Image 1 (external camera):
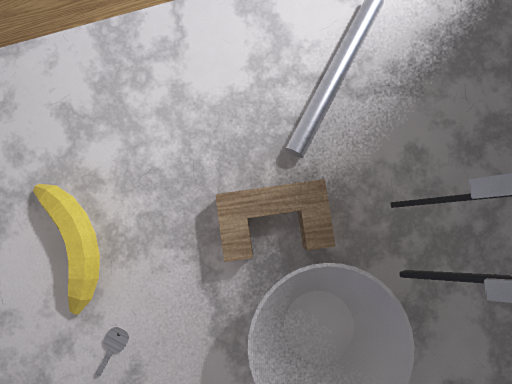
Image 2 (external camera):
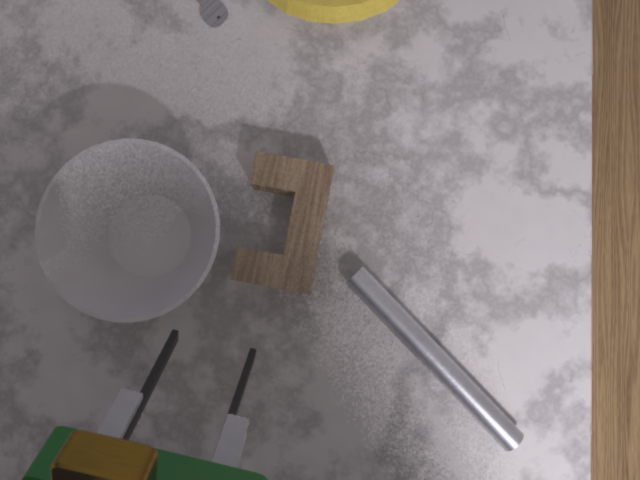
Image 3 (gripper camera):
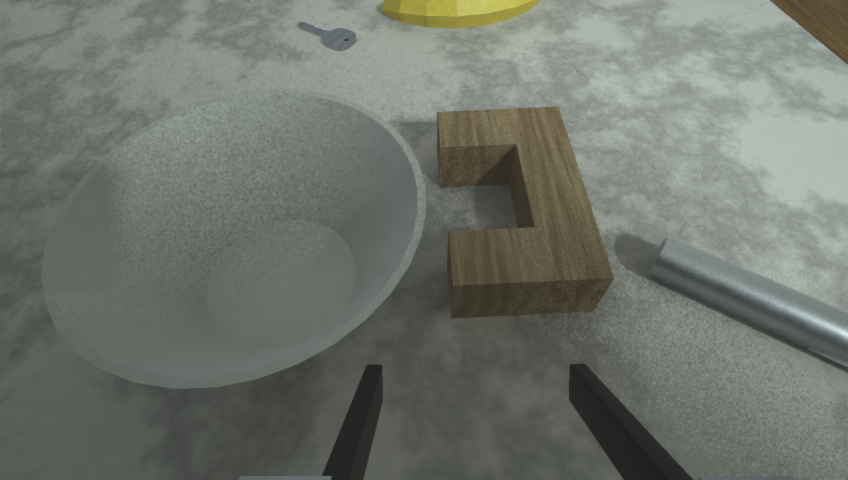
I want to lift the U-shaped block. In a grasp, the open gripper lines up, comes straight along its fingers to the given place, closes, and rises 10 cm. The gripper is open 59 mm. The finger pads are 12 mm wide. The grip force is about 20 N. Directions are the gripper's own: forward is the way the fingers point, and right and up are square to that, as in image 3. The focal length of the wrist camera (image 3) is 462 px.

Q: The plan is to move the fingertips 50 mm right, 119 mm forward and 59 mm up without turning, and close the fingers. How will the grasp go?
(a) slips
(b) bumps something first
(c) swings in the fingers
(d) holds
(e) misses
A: d

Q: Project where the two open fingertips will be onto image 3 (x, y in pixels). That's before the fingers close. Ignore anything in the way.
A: (492, 197) and (598, 196)

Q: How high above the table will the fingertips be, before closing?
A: 10 mm

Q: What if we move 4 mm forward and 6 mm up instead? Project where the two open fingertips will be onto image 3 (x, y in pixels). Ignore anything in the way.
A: (384, 358) and (565, 357)

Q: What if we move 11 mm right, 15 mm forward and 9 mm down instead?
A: (419, 392) and (588, 391)

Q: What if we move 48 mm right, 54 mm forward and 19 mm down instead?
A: (505, 376) and (640, 375)

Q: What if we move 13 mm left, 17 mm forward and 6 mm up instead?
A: (352, 347) and (518, 346)
